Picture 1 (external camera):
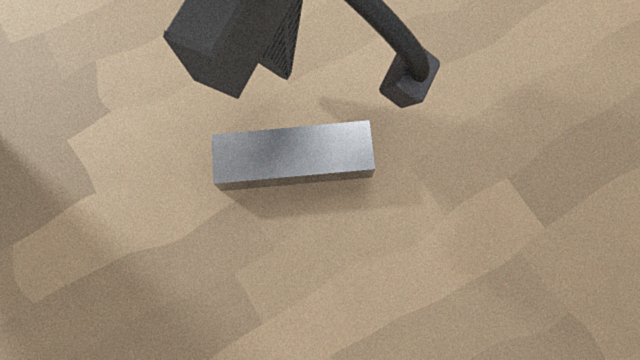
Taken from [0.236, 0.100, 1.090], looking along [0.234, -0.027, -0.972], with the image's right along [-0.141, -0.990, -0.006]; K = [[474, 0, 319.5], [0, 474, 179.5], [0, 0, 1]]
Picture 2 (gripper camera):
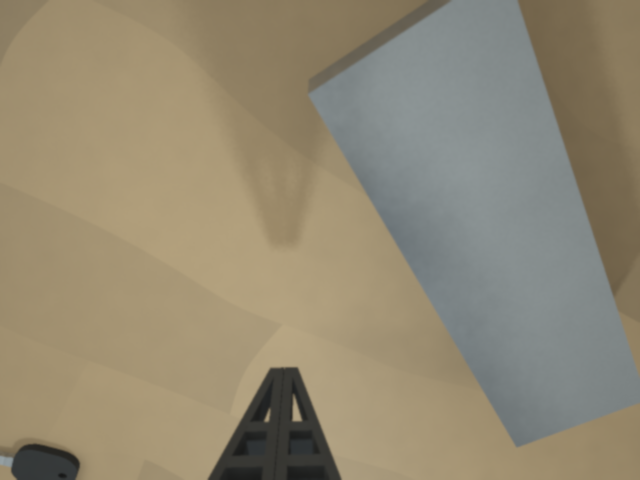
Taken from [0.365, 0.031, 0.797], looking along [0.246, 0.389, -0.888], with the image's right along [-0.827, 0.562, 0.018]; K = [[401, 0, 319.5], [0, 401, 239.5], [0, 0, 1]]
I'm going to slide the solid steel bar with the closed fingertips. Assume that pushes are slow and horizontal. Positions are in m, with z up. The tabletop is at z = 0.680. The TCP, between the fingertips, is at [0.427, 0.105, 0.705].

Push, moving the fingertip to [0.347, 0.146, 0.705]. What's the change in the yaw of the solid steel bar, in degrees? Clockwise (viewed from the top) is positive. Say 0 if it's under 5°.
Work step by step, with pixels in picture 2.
The push goes from [284, 374] to [576, 344].
In picture 2, it goes mostly right.
The center of mass is at [490, 252]. Projected to the push's height, it's at [505, 270].
The push's line passes below the center of mass.
Pushing right, below the center of mass, turns it counterclockwise.
Answer: -28

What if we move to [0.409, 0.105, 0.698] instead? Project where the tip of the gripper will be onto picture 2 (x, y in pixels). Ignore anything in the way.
[332, 334]

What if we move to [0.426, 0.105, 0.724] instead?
[285, 424]

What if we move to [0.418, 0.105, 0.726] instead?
[308, 420]

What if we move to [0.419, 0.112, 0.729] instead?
[320, 447]

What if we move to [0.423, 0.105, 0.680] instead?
[298, 318]
